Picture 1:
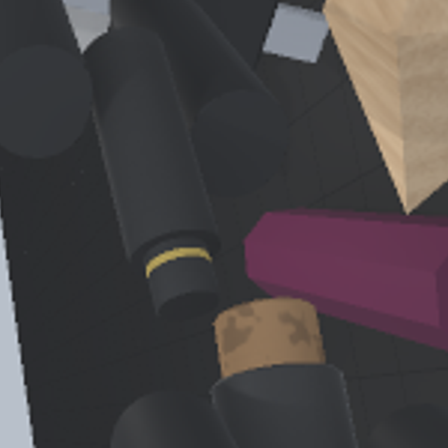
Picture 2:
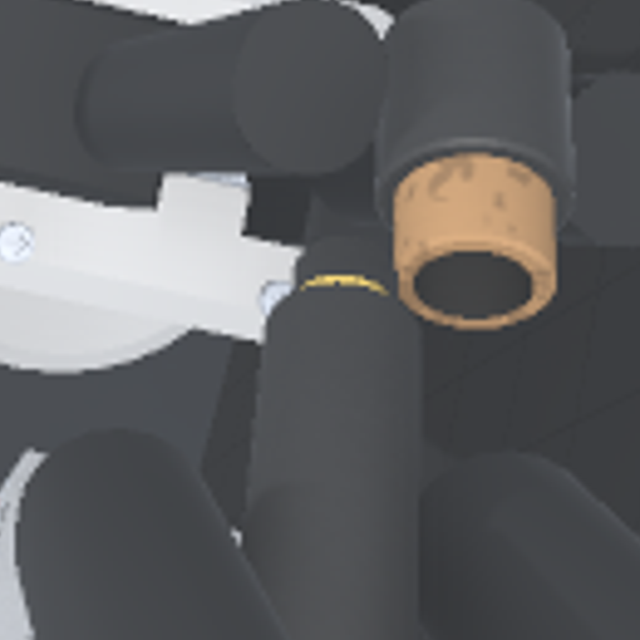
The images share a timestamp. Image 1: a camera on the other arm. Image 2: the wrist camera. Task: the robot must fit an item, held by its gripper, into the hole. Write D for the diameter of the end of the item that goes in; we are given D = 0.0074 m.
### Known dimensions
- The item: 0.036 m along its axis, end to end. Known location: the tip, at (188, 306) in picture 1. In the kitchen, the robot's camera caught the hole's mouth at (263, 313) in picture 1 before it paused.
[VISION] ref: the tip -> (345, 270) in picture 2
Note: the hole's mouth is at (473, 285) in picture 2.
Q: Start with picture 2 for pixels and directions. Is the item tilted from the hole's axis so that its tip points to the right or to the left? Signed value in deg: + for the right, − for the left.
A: -0.1
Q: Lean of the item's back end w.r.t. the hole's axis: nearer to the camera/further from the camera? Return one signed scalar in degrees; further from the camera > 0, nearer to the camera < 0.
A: -9.2
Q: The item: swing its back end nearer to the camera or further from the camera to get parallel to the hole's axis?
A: further
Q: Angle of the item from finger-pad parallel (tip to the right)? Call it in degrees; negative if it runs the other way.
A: +13.3
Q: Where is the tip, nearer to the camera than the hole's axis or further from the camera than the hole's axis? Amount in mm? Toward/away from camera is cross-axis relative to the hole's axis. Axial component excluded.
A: nearer, 2.1 mm
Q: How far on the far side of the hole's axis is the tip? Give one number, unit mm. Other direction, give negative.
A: -2.1
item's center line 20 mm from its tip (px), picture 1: (149, 159)
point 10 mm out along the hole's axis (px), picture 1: (249, 232)
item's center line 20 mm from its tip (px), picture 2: (333, 483)
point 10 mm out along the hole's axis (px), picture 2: (473, 401)
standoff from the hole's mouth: 0.7 mm
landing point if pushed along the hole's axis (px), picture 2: (346, 263)
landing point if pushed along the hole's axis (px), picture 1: (189, 312)
